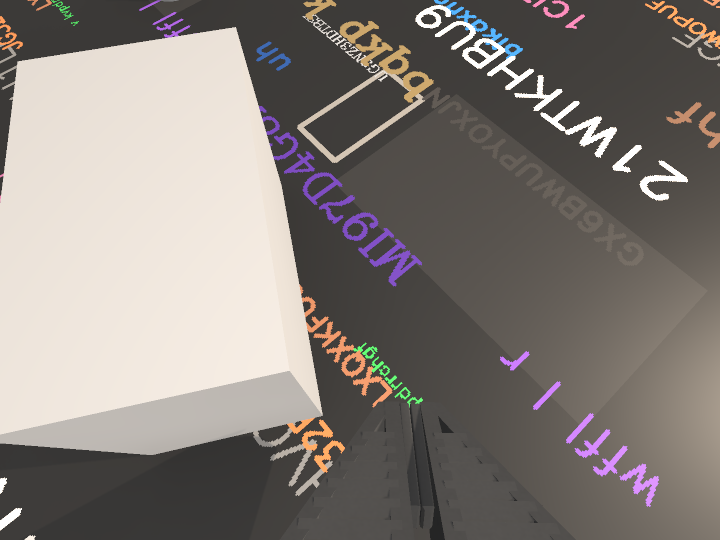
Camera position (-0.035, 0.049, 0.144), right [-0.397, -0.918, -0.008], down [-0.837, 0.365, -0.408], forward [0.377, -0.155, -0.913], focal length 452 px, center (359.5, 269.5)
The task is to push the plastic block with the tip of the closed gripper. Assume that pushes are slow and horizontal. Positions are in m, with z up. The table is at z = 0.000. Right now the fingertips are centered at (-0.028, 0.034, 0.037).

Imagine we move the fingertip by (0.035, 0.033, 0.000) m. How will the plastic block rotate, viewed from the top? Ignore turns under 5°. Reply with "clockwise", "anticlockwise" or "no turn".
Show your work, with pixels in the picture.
The push goes from (408, 411) to (227, 329).
In the picture, it goes mostly left.
The center of mass is at (189, 261). Projected to the push's height, it's at (185, 256).
The push's line passes below the center of mass.
Pushing left, below the center of mass, turns it clockwise.
Answer: clockwise

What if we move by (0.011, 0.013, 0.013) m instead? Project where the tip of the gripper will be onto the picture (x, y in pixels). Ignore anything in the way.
(332, 381)

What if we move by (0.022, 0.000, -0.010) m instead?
(368, 335)

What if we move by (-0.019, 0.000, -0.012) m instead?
(438, 494)
